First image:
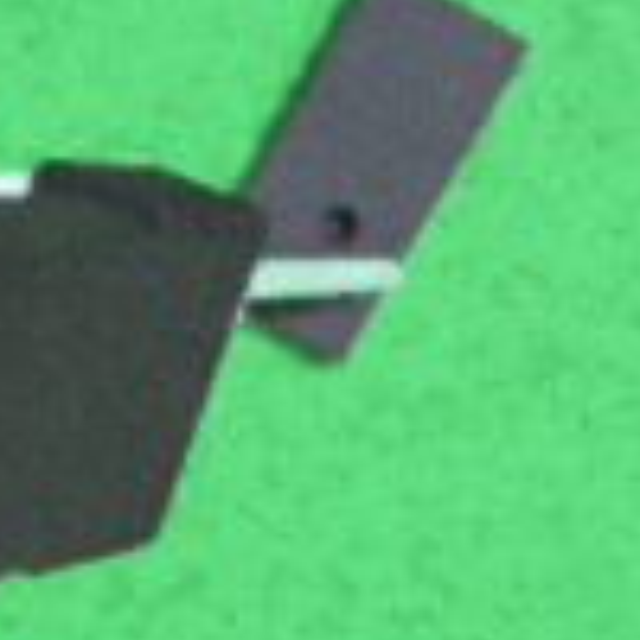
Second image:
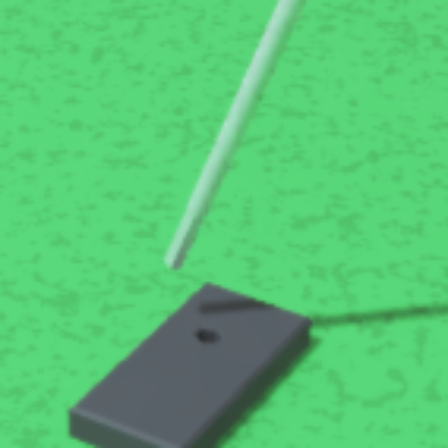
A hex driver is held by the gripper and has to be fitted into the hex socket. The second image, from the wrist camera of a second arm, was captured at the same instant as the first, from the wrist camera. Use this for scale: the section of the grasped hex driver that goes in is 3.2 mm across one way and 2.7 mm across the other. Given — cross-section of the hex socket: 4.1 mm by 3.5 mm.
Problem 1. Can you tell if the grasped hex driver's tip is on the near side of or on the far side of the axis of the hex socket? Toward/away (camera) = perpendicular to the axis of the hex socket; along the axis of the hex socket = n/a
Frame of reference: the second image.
Far side
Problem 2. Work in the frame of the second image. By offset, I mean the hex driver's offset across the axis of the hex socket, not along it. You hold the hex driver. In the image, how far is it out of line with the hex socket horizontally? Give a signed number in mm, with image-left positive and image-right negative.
+6 mm
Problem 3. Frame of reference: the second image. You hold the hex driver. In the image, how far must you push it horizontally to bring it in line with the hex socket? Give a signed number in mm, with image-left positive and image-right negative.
-6 mm
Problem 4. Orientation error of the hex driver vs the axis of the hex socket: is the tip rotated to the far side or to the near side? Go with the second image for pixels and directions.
Far side
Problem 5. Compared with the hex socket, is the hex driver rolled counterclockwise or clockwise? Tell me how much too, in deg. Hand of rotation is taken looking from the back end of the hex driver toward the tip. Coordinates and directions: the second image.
Unclear from this view: probably between 17° clockwise and 34° counterclockwise. A closer look or another angle would help.
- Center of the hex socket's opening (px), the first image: [338, 226]
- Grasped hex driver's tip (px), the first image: [389, 274]
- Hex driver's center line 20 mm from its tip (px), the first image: [317, 277]
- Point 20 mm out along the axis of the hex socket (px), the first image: [324, 258]
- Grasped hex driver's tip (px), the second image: [173, 263]
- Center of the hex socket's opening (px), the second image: [209, 334]
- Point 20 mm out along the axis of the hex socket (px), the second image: [218, 213]
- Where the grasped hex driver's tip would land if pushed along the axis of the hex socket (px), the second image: [170, 320]
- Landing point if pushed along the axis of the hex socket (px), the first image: [393, 257]
